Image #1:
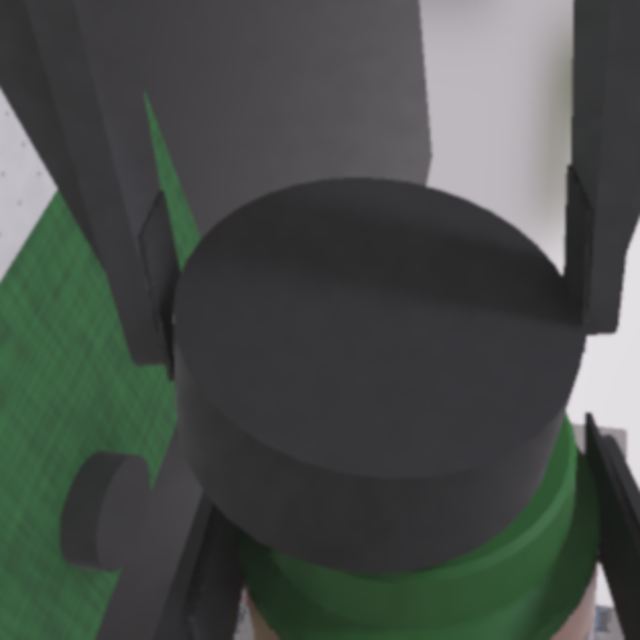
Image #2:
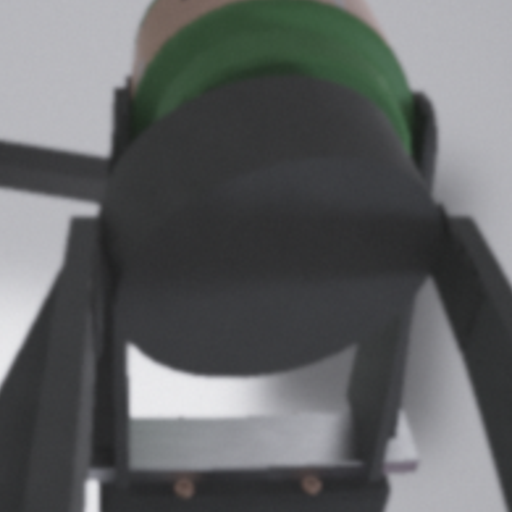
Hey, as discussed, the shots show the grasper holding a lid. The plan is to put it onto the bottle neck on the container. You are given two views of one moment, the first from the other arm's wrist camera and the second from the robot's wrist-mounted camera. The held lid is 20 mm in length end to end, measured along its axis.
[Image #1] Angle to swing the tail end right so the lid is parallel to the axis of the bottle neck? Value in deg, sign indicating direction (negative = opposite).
-10
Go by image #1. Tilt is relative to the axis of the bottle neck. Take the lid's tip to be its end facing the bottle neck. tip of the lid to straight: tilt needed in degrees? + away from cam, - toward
-8°
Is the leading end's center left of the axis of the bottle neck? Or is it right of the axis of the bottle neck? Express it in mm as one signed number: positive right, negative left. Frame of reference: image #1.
-6.5
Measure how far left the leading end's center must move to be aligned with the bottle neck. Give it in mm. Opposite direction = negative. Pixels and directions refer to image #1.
-6.5
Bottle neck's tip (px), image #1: [413, 433]
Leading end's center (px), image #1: [368, 393]
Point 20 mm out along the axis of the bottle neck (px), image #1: [406, 334]
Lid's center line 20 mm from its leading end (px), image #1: [382, 300]
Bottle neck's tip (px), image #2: [283, 173]
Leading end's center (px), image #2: [254, 200]
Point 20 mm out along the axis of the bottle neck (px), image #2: [297, 240]
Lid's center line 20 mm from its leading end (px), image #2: [284, 283]
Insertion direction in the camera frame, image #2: [0.00, -0.62, 0.78]
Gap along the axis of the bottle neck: 8.8 mm
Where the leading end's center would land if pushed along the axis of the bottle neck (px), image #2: [250, 173]
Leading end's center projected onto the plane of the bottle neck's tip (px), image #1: [372, 435]
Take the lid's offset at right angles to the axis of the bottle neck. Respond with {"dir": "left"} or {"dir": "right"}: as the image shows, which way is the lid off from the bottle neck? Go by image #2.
{"dir": "left"}
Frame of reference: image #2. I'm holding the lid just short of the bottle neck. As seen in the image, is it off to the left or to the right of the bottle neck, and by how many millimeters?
To the left, 6.3 mm
